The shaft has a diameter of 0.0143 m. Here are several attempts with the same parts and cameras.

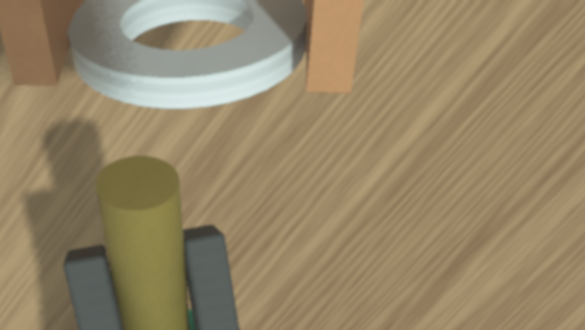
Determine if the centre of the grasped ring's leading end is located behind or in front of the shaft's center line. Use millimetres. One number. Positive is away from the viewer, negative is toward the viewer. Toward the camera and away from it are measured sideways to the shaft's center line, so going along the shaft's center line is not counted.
-1.5
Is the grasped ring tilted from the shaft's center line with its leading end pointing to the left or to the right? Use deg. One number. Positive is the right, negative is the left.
2
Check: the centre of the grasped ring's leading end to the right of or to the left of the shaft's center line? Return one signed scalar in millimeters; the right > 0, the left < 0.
10.0
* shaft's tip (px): (137, 182)
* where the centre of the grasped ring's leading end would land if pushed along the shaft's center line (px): (196, 183)

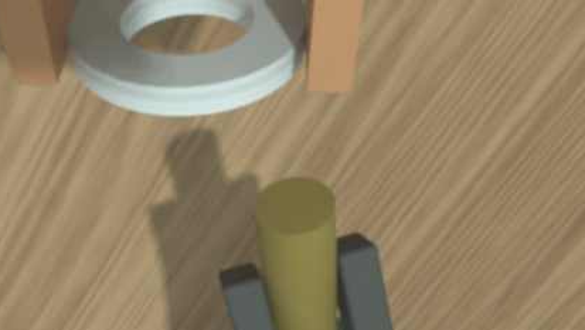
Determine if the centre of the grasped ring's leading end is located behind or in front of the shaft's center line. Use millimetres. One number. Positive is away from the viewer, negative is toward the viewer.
3.1
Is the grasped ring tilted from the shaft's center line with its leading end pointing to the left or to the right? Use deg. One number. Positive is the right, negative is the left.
-5
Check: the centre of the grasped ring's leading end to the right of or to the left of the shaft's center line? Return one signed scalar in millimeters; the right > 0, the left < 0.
-13.2
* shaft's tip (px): (294, 205)
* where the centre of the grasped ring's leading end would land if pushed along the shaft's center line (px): (218, 204)

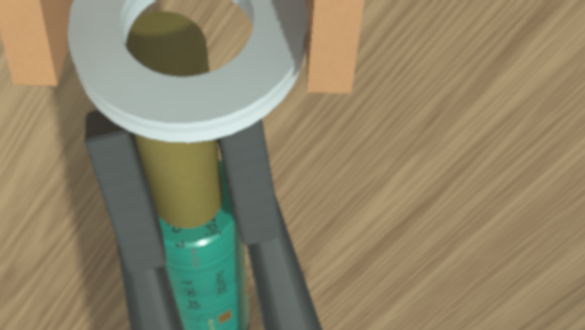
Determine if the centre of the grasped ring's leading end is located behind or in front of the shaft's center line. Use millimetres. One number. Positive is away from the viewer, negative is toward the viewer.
-3.5
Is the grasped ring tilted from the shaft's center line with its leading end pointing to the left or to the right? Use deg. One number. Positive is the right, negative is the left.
1
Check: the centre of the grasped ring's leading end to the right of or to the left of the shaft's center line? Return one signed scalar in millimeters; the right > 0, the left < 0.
4.5
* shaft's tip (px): (160, 50)
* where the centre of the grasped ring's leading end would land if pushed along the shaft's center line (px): (192, 64)
